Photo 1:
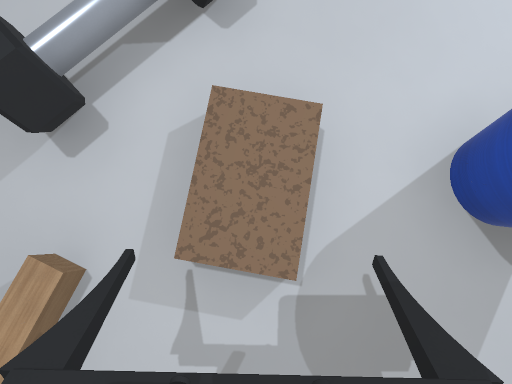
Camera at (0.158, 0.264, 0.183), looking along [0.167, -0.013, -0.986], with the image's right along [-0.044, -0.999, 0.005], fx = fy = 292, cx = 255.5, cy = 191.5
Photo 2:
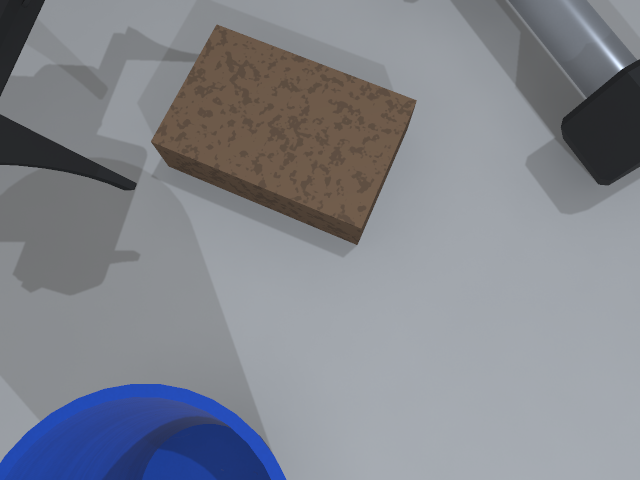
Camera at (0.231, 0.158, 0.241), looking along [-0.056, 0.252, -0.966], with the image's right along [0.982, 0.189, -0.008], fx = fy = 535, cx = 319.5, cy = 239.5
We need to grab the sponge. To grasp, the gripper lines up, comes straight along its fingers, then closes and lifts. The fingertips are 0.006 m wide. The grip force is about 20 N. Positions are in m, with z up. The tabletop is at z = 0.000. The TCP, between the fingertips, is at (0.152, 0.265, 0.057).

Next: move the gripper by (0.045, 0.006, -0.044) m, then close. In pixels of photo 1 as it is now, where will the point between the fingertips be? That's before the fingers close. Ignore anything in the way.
(241, 176)

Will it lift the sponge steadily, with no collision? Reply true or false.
true
